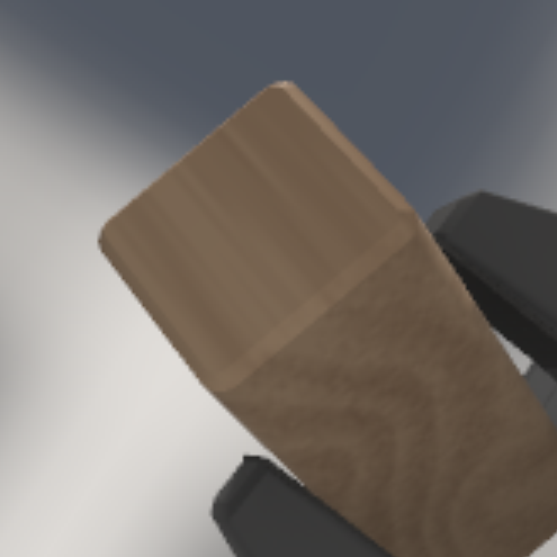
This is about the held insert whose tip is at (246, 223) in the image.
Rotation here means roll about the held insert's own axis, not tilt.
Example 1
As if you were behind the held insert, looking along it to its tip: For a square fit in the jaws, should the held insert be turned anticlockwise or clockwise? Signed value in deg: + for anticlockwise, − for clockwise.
-15
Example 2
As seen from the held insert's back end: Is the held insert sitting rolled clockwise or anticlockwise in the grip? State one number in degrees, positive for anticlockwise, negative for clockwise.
15
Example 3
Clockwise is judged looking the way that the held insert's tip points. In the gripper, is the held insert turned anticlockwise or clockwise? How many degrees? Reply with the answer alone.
Anticlockwise, 15°
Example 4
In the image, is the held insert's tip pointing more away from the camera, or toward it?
Toward
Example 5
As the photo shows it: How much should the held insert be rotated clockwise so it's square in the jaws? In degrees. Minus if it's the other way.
-15
